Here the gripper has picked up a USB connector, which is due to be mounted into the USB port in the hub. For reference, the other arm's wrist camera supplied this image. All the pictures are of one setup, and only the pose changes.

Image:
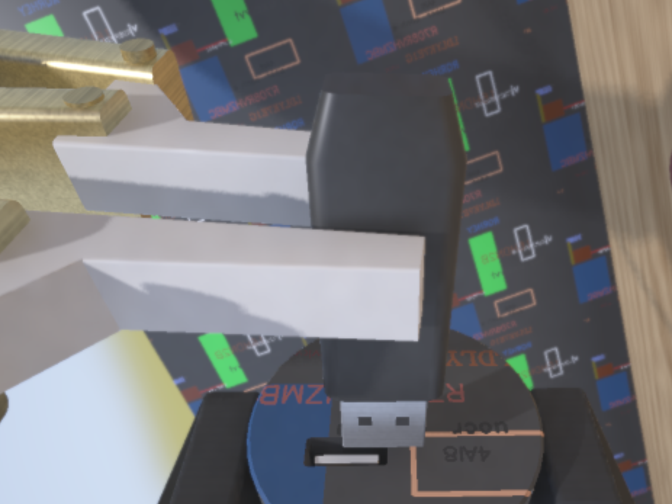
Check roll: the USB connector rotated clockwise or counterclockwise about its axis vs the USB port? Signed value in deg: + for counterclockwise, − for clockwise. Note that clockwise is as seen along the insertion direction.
1

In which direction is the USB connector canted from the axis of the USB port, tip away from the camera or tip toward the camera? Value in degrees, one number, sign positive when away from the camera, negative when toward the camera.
-8

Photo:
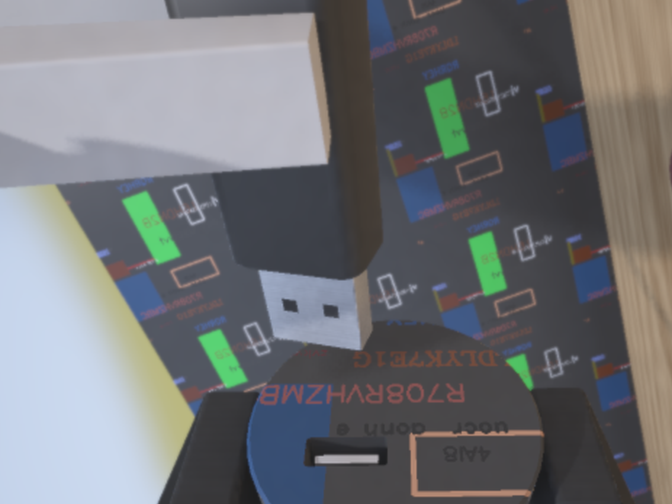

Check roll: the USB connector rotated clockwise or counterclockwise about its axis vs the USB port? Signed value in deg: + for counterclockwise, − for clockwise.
-17

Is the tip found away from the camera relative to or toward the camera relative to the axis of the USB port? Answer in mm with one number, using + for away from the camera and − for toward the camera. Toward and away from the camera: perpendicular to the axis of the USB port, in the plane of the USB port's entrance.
3.6

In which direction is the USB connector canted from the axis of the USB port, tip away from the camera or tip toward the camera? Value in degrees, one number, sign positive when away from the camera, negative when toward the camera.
-8

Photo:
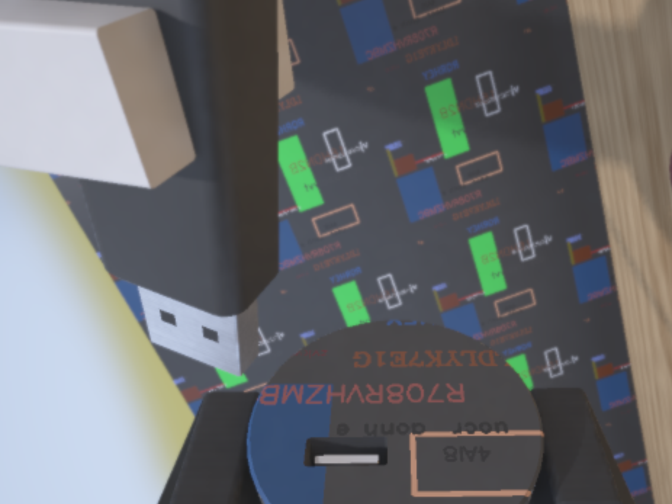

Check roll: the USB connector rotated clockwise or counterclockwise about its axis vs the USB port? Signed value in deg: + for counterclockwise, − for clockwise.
-21
